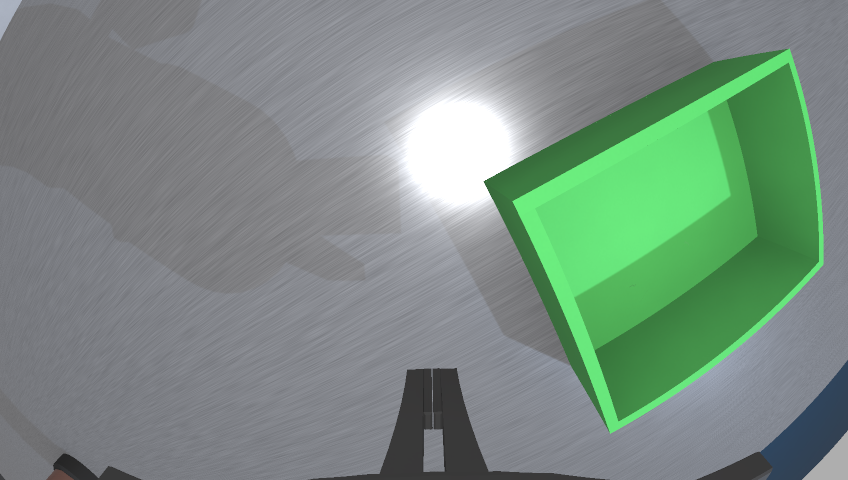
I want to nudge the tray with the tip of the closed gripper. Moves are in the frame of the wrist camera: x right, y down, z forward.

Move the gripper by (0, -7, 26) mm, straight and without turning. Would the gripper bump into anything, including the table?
No

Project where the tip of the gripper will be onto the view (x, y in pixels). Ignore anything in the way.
(431, 330)

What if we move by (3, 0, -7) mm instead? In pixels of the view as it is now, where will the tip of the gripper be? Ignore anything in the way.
(442, 385)

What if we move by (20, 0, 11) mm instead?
(495, 361)

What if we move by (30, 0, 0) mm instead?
(534, 371)

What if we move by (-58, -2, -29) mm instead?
(188, 393)

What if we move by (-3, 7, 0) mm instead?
(422, 396)

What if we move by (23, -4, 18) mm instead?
(499, 343)
